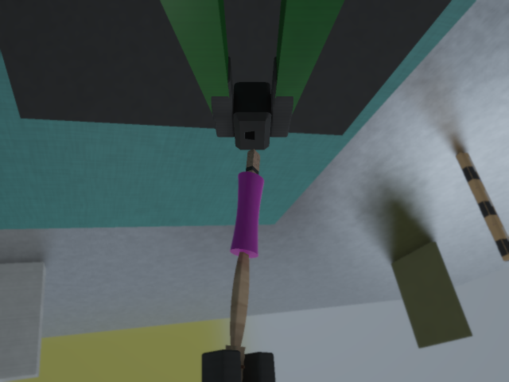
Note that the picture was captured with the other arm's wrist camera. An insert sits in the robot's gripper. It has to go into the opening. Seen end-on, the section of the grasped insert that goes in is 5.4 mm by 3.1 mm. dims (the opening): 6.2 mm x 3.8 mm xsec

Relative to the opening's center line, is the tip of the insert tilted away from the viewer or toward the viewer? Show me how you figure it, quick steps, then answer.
Tip at [253, 152]
50 mm back along its center line: [241, 284]
If it were straight, that would be at [253, 283]
The difference has a component of 2.0 px away from the viewer
At about 0.69 px/mm, that's 2.0 / 0.69 = 2.9 mm
Its back end leans asin(2.9 / 50) = 3° that way, so its tip points toward the viewer
Answer: Toward

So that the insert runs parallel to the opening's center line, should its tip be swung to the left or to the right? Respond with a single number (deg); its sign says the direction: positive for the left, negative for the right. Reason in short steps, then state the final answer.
Tip at [253, 152]
50 mm back along its center line: [241, 284]
If it were straight, that would be at [253, 283]
The difference has a component of 12.7 px to the left
At about 3.03 px/mm, that's 12.7 / 3.03 = 4.2 mm
Its back end leans asin(4.2 / 50) = 5° that way, so its tip points to the right
Answer: 5
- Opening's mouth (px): [249, 135]
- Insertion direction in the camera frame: [0.00, -0.90, 0.43]
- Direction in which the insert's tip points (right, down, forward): [0.08, -0.92, 0.37]
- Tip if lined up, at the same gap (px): [249, 152]
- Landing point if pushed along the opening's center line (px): [253, 135]
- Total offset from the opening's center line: 1.5 mm
